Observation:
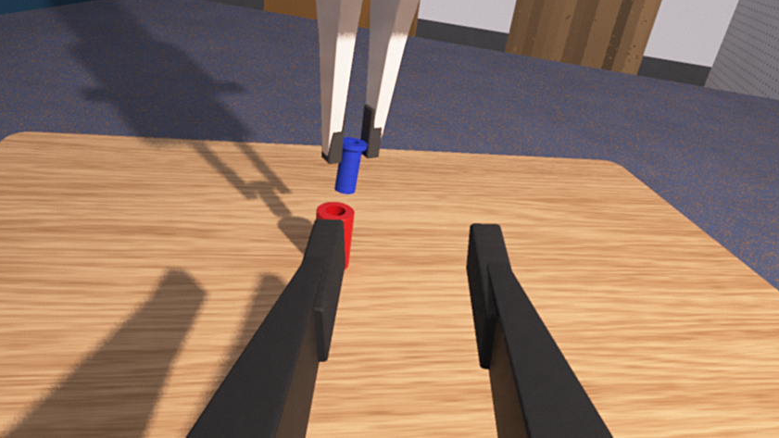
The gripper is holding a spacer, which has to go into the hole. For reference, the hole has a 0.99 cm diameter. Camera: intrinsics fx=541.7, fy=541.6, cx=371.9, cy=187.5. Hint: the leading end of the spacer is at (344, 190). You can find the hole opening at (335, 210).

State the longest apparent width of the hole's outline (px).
20
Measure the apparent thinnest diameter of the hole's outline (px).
10
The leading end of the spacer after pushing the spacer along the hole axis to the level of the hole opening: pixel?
(341, 217)
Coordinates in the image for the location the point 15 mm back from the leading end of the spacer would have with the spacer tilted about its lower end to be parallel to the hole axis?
(347, 160)
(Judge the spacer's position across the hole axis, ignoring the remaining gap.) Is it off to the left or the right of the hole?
right
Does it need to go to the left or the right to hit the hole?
left
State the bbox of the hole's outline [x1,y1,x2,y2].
[325, 205, 345, 215]
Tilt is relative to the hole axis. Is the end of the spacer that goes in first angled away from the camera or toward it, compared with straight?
toward
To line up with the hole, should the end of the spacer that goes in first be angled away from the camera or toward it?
away
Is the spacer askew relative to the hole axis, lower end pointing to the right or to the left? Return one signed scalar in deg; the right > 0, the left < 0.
-3
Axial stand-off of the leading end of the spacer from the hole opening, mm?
15 mm
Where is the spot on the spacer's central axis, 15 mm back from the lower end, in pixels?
(349, 159)
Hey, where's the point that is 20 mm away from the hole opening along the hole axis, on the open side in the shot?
(339, 173)
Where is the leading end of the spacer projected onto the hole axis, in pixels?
(338, 183)
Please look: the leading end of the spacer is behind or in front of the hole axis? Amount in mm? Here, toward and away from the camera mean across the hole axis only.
6 mm in front
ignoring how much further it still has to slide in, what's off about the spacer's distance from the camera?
it's too close
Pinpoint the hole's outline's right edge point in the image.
(345, 211)
